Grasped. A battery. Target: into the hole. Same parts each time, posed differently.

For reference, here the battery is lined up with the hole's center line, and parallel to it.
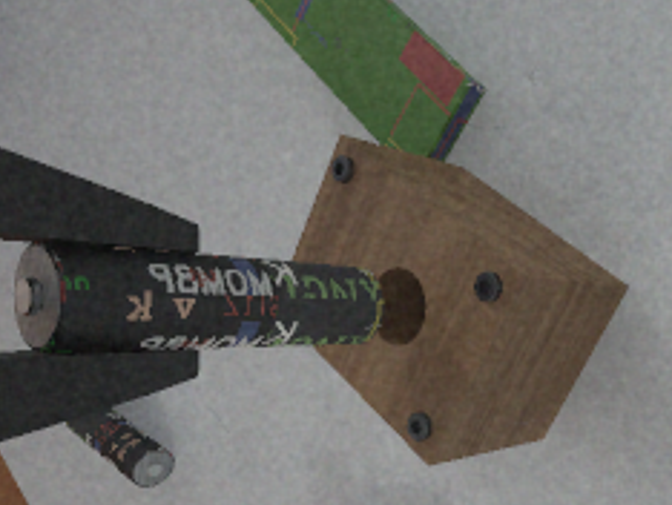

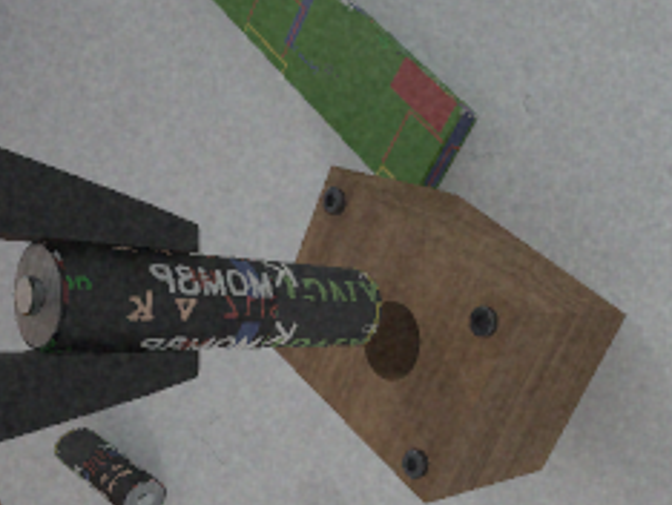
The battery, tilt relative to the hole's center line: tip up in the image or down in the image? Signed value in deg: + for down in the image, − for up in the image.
0
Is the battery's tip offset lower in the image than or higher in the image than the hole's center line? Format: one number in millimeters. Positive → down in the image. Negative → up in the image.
-6.3
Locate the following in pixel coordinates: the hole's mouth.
(391, 341)
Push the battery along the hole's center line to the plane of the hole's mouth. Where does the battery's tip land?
(384, 308)

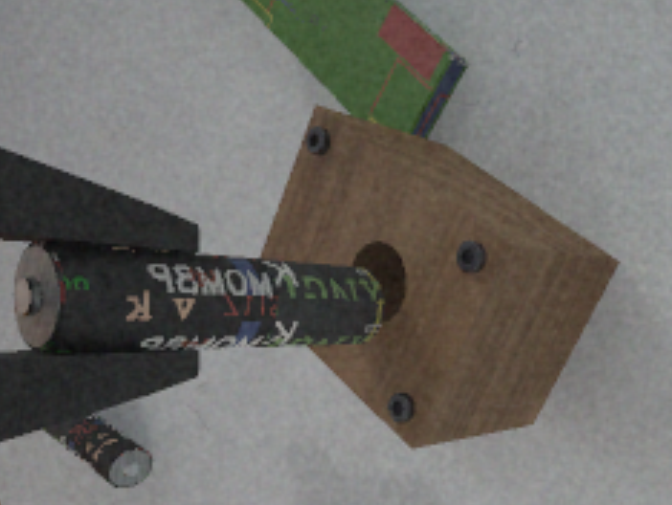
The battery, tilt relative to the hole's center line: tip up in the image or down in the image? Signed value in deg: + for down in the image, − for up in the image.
0
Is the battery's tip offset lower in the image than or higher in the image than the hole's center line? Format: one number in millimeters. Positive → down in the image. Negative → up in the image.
+4.4
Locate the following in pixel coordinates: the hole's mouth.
(376, 282)
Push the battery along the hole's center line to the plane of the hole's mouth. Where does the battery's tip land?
(370, 306)

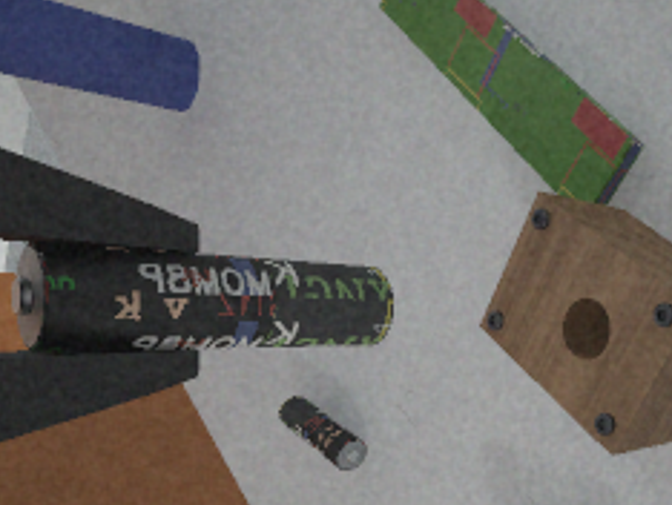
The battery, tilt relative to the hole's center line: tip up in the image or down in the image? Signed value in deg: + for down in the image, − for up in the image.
0
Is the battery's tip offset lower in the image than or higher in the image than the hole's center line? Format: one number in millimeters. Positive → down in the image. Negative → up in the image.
-4.2
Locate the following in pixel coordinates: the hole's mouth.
(586, 329)
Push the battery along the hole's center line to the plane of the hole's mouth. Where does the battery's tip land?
(586, 312)

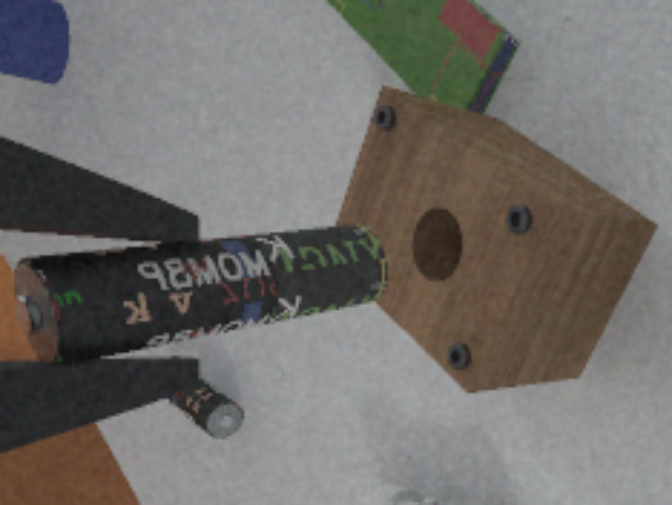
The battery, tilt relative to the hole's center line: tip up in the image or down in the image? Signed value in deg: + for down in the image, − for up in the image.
-10
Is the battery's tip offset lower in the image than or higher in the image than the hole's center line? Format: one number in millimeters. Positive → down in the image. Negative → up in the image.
+4.6
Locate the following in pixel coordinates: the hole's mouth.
(436, 245)
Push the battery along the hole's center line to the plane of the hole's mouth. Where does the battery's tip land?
(449, 267)

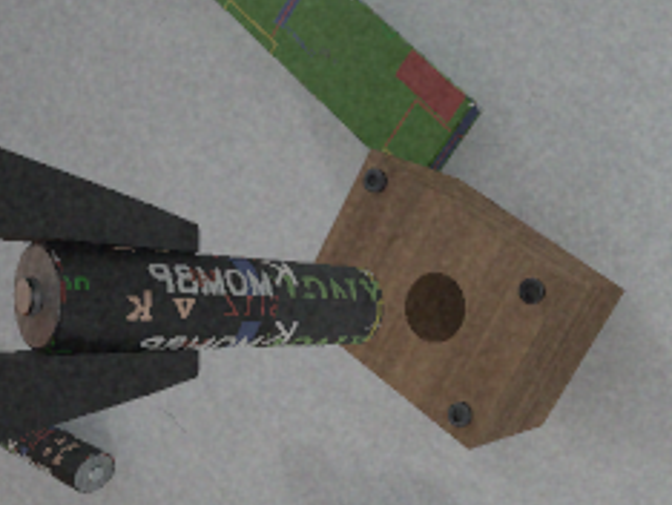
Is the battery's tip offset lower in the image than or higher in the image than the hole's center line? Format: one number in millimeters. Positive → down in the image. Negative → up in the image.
+0.1
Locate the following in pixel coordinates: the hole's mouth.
(434, 307)
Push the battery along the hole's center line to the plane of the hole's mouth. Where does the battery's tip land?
(434, 308)

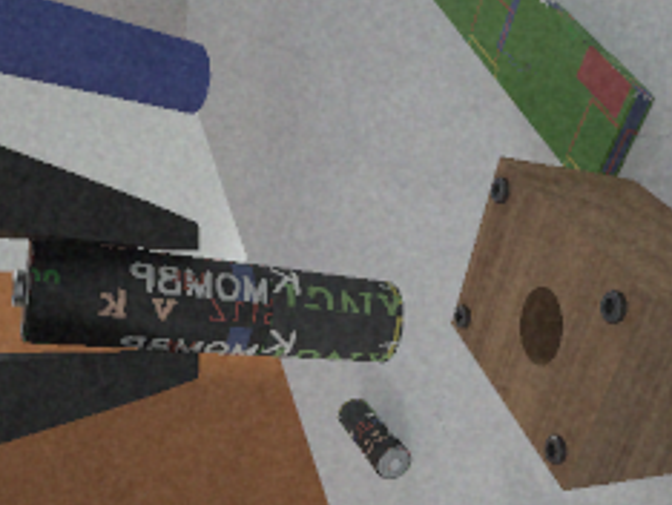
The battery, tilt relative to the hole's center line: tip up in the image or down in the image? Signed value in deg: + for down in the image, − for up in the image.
+4
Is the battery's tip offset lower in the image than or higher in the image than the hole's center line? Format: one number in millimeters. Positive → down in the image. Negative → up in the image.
-0.4
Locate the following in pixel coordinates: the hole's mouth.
(540, 326)
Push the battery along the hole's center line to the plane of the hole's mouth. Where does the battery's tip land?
(524, 324)

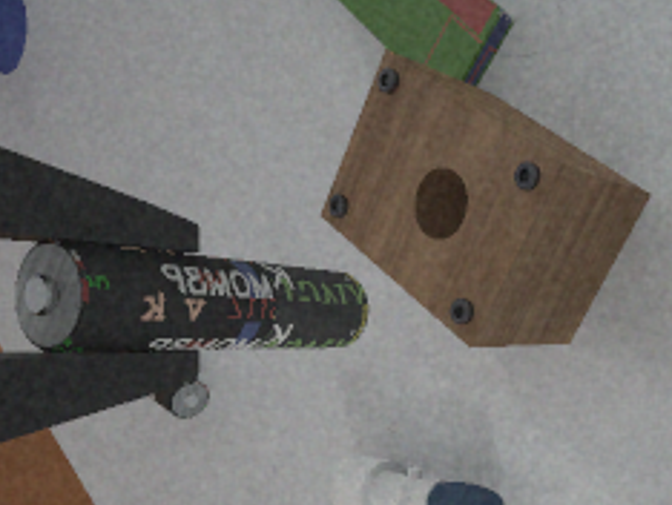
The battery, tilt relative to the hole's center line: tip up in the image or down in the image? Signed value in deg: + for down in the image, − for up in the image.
+2
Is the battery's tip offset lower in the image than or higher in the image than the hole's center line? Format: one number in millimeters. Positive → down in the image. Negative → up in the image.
+23.3
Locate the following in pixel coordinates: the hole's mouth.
(440, 203)
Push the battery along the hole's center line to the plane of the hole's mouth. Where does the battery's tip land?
(430, 311)
